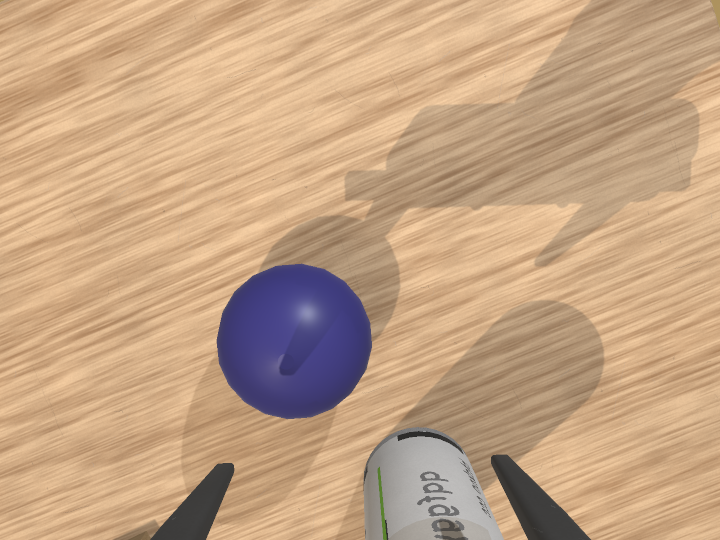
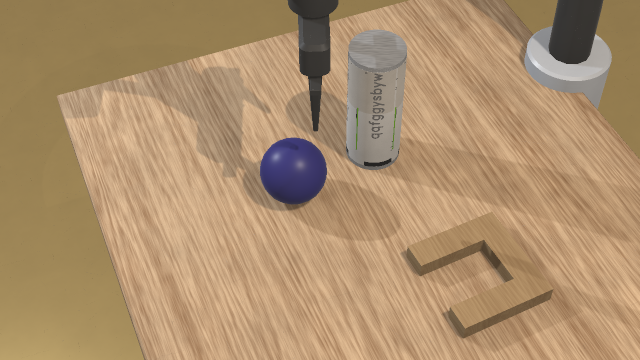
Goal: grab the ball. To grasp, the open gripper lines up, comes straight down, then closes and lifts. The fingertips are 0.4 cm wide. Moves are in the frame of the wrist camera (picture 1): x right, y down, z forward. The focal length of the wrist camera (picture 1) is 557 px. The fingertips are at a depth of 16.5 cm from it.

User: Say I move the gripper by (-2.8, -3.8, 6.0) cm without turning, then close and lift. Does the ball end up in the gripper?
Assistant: Yes.

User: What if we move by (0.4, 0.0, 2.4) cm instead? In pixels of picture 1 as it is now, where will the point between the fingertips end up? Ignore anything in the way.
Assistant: (375, 440)

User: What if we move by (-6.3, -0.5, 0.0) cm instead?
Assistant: (148, 449)

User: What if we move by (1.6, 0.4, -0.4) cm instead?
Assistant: (418, 482)

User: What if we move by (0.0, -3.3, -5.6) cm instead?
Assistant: (364, 393)
